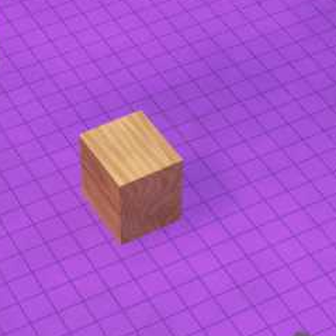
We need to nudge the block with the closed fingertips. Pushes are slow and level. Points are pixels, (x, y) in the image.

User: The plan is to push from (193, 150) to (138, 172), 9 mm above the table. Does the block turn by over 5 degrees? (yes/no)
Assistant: yes
